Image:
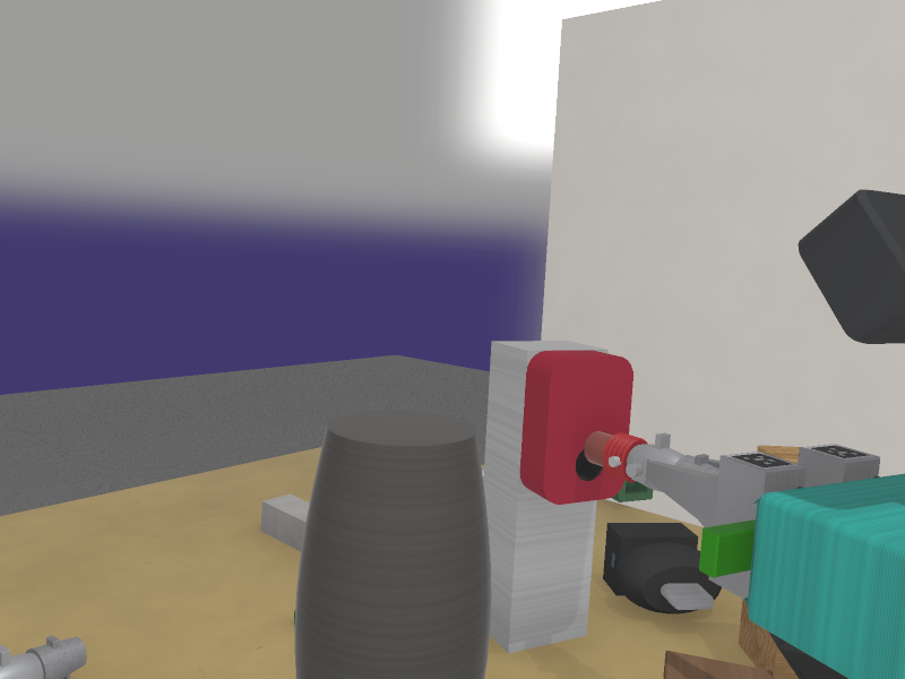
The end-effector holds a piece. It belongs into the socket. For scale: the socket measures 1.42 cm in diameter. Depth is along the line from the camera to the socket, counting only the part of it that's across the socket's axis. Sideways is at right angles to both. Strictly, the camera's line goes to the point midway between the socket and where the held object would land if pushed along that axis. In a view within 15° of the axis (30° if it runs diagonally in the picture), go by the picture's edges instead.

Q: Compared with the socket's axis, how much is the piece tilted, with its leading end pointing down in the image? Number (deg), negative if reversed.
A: 4
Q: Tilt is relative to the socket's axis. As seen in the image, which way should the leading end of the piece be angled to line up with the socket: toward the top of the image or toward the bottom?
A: top
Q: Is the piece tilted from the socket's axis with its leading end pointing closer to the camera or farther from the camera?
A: Closer
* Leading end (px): [595, 446]
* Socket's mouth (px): [590, 463]
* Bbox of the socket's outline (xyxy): [576, 447, 603, 479]
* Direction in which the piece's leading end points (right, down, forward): [-0.58, -0.11, 0.81]
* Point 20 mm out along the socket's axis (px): [620, 477]
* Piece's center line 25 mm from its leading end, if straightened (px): [633, 463]
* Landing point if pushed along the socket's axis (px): [593, 446]
